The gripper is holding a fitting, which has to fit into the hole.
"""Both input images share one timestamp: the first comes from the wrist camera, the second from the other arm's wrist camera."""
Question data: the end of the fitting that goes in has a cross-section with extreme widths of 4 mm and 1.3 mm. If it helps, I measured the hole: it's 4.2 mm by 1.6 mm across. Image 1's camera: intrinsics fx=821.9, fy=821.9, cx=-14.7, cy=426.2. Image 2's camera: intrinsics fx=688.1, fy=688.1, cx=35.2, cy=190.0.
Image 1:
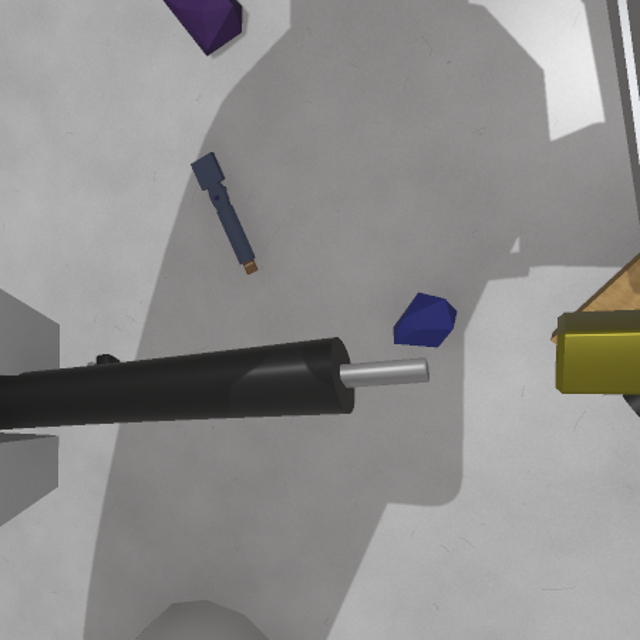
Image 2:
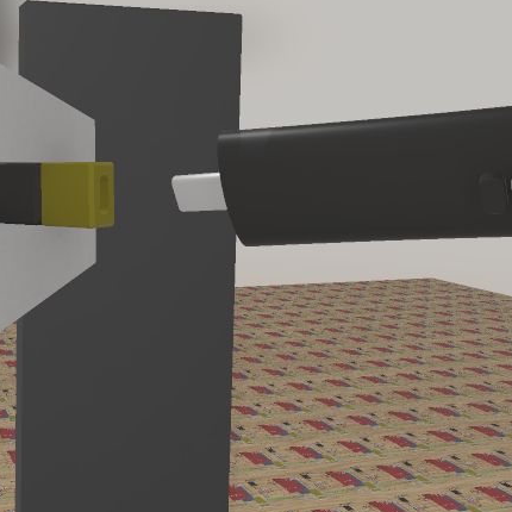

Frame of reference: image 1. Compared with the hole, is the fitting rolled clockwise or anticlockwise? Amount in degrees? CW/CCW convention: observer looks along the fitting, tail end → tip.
Anticlockwise, 27°

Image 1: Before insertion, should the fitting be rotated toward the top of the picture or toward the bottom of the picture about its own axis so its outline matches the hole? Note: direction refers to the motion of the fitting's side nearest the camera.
Down

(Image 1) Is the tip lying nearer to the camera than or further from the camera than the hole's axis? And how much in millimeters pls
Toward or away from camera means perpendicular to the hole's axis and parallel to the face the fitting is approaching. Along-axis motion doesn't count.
Further, 0.2 mm

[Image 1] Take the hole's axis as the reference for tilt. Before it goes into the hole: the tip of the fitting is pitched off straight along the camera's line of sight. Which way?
Away from the lens

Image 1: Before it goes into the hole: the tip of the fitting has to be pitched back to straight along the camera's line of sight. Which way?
Toward the lens

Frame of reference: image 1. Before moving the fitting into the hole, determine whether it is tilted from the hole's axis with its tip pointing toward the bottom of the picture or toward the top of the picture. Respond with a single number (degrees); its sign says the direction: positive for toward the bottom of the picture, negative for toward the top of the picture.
-5
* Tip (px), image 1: (427, 370)
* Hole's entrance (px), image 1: (556, 351)
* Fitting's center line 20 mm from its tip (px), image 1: (175, 389)
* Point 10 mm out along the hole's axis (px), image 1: (400, 353)
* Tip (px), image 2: (177, 193)
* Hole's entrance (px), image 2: (104, 194)
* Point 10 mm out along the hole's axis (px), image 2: (188, 196)
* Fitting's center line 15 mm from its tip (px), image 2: (335, 184)
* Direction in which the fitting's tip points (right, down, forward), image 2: [-0.79, 0.06, 0.61]
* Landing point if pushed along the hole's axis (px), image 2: (111, 192)
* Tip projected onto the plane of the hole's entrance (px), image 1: (555, 369)
